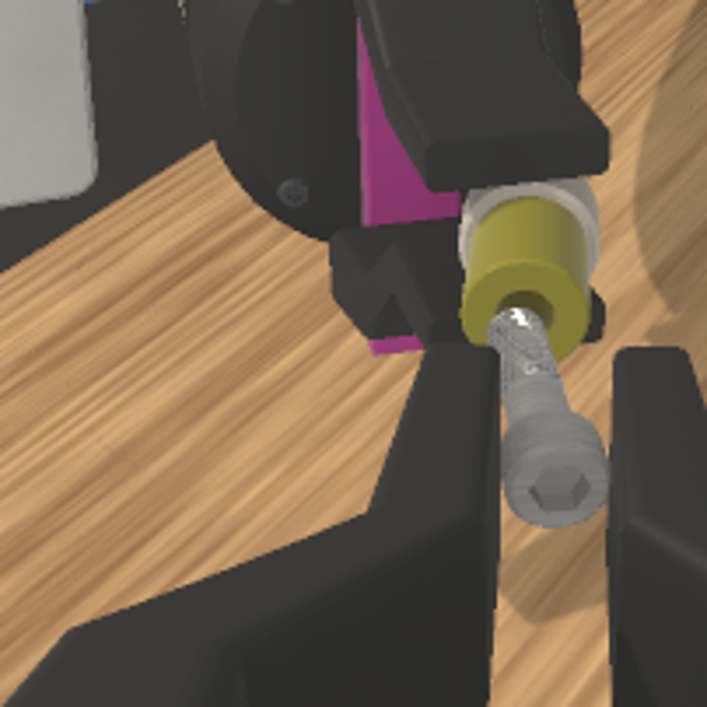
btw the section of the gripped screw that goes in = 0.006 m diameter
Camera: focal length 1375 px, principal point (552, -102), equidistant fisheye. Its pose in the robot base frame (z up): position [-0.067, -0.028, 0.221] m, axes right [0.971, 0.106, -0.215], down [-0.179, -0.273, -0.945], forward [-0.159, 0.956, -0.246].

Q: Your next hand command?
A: Swing the gripped screw's back end 10 deg to the left, pivoting on its tip. Shift the gripped screw 1 mm to the right and 3 mm further from the camera. Then push it straight in.
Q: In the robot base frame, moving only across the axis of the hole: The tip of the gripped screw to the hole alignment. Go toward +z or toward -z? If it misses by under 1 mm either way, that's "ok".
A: -z
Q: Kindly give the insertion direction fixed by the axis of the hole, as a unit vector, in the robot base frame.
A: [-0.11, 0.99, -0.06]
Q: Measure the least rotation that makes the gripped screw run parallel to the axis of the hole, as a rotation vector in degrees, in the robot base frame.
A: [-1, -1, -10]
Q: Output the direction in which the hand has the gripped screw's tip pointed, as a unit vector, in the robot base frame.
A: [-0.27, 0.96, -0.03]
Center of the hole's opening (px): (525, 316)
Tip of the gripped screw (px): (515, 332)
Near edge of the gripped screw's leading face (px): (516, 307)
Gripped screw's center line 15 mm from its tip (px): (536, 408)
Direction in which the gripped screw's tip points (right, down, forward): [-0.16, -0.18, 0.97]
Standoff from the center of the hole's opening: 9 mm
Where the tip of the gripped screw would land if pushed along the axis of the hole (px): (518, 293)
